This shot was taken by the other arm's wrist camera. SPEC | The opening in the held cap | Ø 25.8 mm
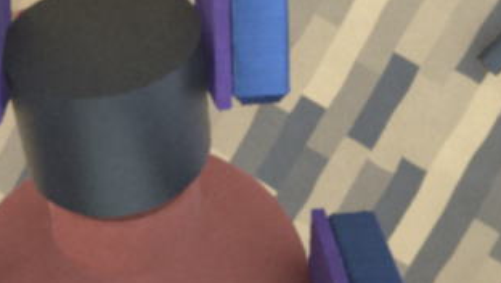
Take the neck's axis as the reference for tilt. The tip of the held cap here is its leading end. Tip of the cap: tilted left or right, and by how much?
Right by 2.7°
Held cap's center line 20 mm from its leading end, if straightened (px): [109, 43]
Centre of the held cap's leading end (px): [119, 145]

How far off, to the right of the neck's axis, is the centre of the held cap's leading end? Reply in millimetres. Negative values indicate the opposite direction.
-0.1
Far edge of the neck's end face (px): [117, 113]
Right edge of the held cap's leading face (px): [210, 130]
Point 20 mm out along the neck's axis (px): [112, 64]
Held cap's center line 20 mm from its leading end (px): [102, 42]
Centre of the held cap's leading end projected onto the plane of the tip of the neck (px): [121, 163]
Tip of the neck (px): [122, 163]

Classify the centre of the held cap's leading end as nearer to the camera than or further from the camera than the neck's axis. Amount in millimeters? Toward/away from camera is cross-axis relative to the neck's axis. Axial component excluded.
0.0 mm

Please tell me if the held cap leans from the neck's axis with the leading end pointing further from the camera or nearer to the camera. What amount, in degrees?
Nearer, 0.8°
